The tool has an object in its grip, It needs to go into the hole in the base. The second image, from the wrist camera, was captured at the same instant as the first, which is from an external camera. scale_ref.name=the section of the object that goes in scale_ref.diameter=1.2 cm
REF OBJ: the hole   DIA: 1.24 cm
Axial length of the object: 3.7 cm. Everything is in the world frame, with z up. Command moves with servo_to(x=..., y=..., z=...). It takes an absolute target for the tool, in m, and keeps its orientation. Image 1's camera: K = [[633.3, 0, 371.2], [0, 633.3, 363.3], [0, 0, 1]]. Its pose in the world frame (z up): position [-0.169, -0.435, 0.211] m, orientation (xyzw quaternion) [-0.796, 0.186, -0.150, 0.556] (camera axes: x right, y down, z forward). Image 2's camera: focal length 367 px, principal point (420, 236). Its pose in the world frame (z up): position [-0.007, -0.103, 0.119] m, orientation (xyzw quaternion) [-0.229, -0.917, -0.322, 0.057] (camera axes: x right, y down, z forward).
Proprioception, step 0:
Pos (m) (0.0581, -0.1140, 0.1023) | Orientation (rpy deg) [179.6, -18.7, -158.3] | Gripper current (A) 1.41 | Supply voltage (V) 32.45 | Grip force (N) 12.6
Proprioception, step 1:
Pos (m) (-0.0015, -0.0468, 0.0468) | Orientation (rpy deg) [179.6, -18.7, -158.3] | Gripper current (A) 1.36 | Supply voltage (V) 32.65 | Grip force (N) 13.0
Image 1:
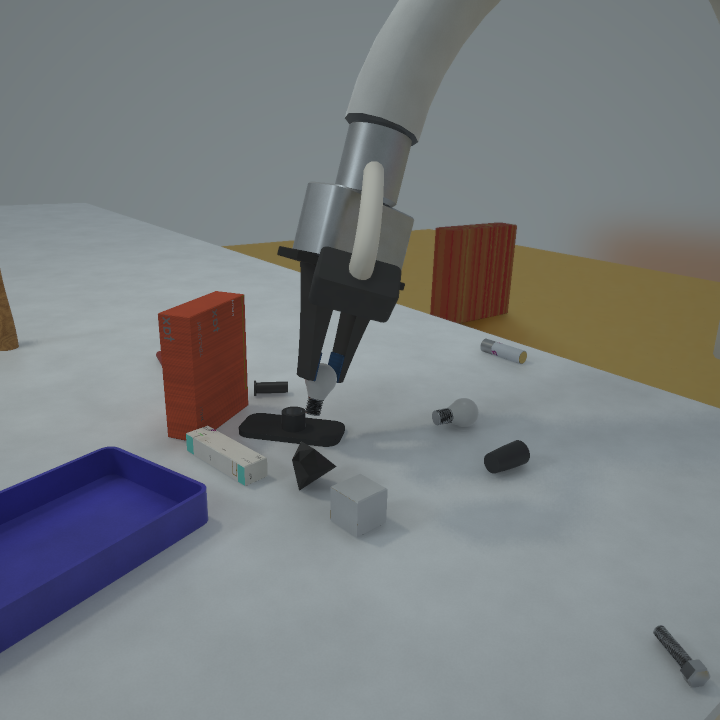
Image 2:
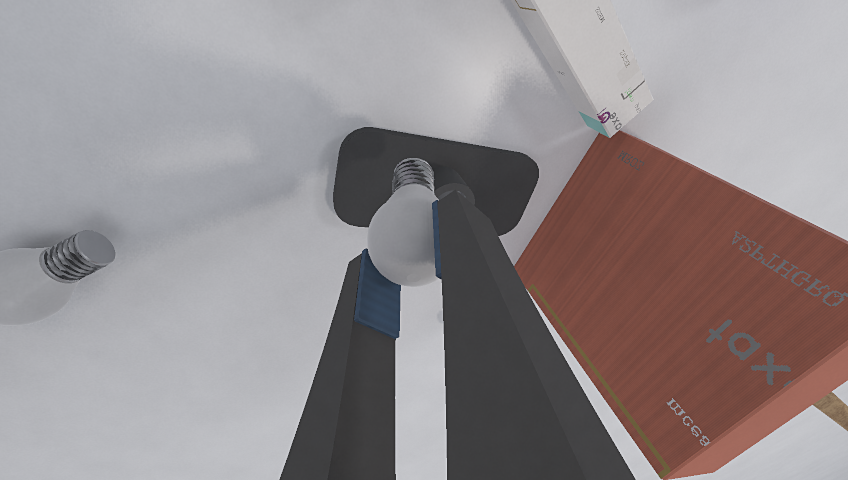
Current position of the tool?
(-0.0015, -0.0468, 0.0468)

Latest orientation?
[179.6, -18.7, -158.3]

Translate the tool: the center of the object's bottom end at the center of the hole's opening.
servo_to(x=-0.0077, y=-0.0259, z=0.0414)

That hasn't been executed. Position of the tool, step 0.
(0.0581, -0.1140, 0.1023)
